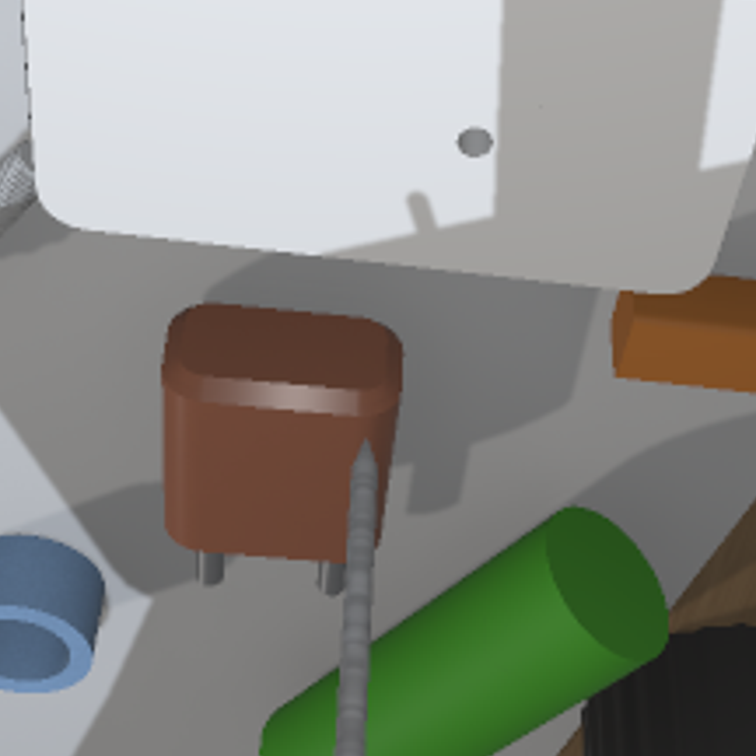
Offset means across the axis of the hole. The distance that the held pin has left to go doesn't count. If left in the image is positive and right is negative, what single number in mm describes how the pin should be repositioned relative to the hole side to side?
-8.6 mm
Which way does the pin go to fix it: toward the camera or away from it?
Away from the camera, 3.8 mm.
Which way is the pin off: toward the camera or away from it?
Toward the camera, 3.8 mm.
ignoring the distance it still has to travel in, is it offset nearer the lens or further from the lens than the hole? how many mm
nearer the lens, 3.8 mm
